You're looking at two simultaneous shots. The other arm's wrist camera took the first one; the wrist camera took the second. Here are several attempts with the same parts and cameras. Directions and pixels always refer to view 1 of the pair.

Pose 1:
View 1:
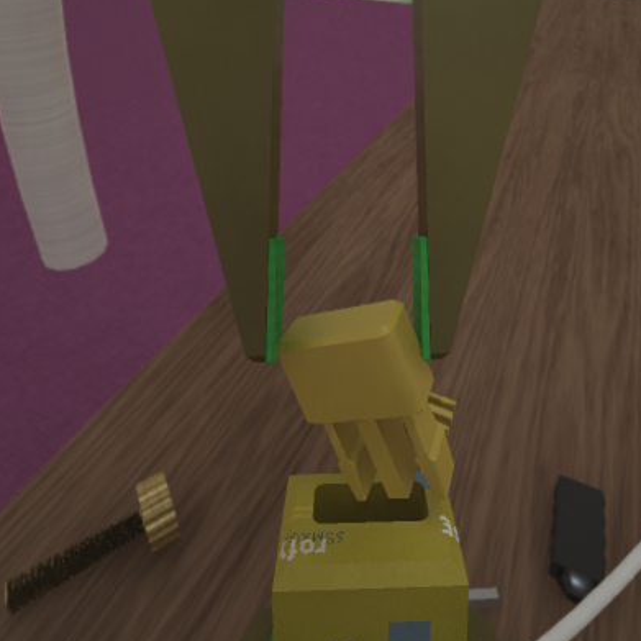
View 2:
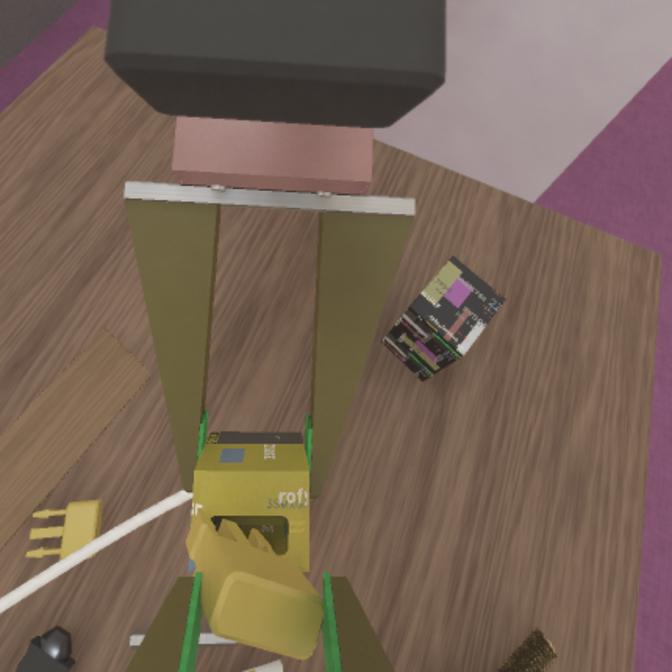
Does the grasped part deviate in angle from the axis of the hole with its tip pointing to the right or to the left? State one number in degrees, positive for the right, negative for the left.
22
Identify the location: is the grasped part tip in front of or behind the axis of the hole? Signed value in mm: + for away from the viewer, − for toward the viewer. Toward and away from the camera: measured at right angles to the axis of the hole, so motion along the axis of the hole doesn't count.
-1.7
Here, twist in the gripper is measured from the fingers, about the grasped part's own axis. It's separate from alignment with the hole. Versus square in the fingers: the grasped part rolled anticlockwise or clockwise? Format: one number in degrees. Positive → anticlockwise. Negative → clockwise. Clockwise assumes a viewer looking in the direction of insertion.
-24
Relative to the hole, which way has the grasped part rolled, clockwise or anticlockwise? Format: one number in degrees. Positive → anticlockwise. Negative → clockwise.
-23
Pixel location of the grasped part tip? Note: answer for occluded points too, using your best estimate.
x=405, y=482
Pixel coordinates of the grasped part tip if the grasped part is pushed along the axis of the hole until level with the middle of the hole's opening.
x=404, y=510

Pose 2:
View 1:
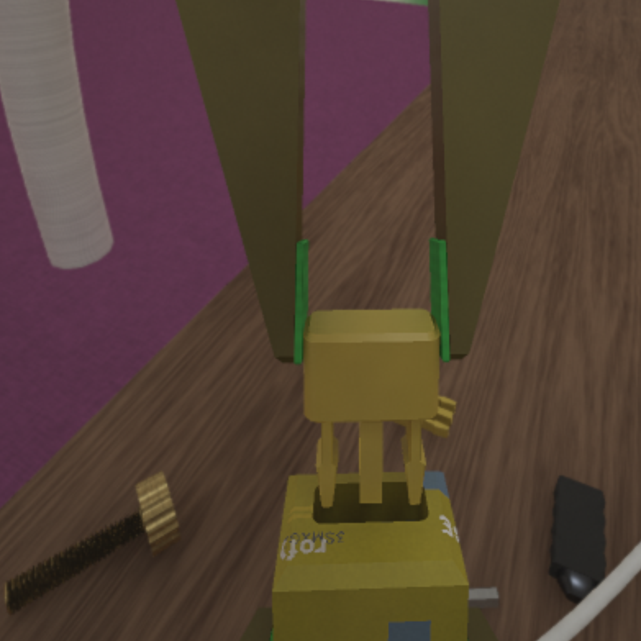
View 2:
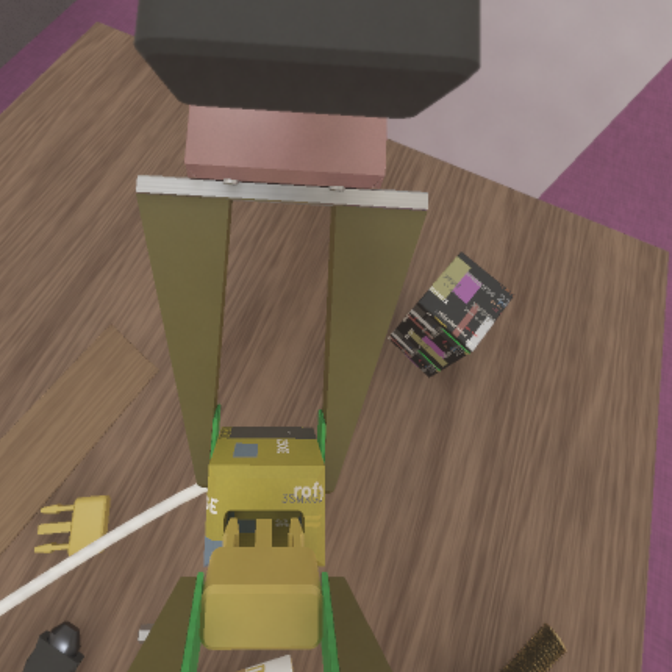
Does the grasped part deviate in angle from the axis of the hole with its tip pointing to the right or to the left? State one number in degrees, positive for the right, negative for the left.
0
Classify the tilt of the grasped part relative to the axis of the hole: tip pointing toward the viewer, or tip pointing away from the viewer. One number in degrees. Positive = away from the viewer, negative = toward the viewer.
0
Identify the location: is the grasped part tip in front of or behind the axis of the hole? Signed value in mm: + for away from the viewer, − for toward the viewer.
0.0
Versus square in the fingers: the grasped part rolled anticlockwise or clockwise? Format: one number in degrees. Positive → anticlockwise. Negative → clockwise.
0
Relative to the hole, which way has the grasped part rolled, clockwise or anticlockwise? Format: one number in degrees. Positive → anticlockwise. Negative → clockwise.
0
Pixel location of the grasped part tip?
x=370, y=488
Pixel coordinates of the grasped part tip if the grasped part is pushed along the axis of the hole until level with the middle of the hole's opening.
x=370, y=501

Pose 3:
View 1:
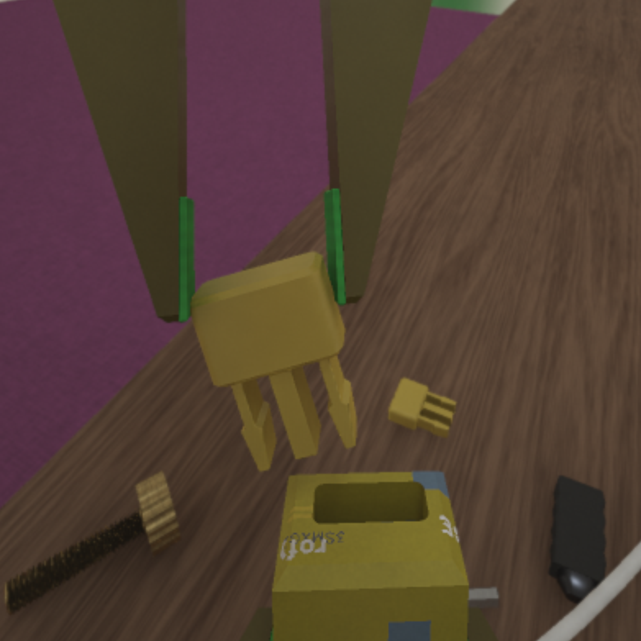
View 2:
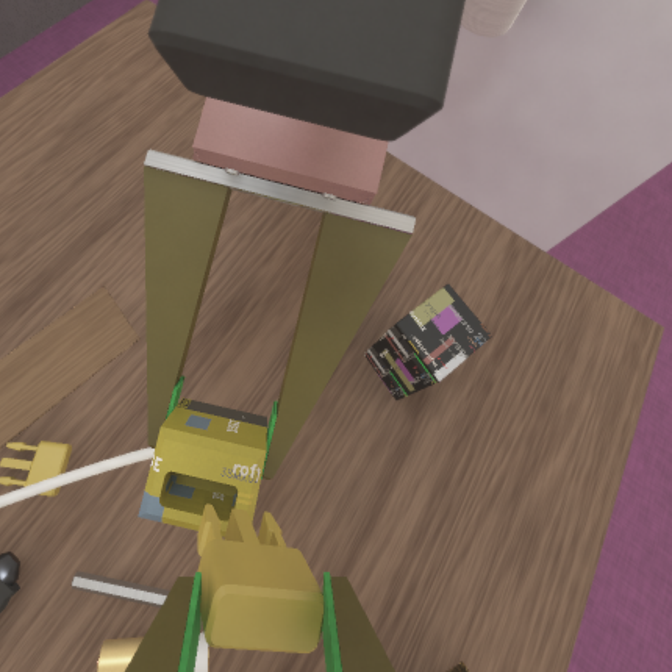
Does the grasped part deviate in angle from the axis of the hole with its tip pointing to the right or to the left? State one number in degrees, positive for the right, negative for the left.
16
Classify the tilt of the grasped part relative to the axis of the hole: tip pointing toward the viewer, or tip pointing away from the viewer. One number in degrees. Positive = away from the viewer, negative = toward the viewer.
-3
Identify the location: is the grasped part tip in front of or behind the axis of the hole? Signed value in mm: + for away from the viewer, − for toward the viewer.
-0.2
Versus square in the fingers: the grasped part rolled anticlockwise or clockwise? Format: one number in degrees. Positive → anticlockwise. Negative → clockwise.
-14
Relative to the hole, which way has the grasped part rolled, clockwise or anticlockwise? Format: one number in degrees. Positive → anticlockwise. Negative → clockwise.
-2
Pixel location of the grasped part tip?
x=309, y=444
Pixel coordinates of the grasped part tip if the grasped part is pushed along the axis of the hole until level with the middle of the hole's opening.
x=310, y=505

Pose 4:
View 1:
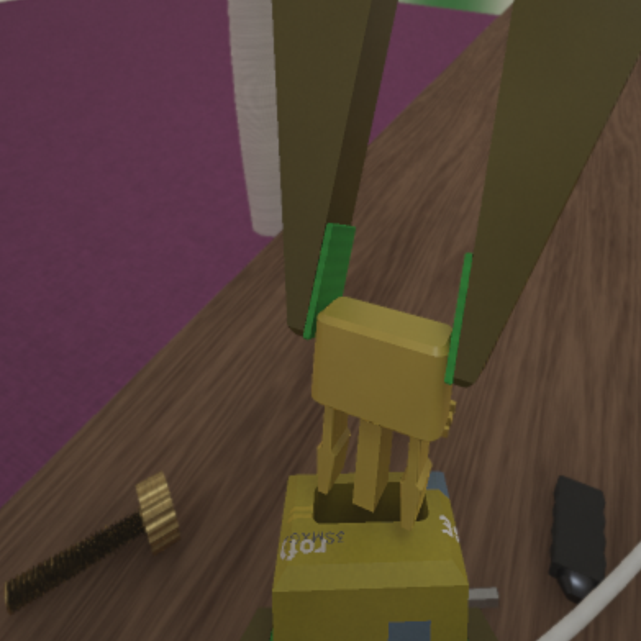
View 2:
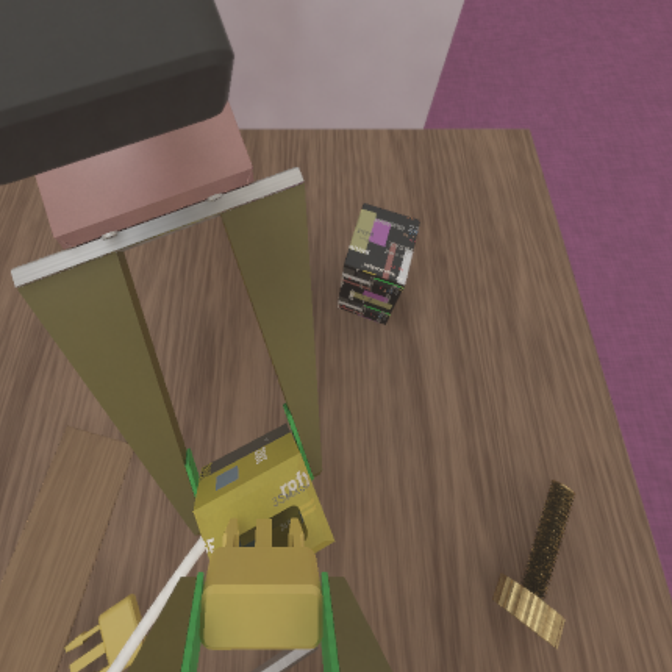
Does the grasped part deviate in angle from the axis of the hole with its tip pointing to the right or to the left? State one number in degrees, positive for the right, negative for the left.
-5
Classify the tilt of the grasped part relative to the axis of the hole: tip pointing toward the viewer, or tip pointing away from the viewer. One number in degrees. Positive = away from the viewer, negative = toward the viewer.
-1
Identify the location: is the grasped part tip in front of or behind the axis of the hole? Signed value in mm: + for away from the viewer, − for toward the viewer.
-3.3
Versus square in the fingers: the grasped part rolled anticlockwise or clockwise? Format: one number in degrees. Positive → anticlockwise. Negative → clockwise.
0
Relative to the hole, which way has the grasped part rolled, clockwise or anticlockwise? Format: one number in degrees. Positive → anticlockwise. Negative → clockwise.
-25
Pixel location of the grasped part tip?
x=370, y=494
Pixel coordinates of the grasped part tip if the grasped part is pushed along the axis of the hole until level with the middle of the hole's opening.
x=370, y=517
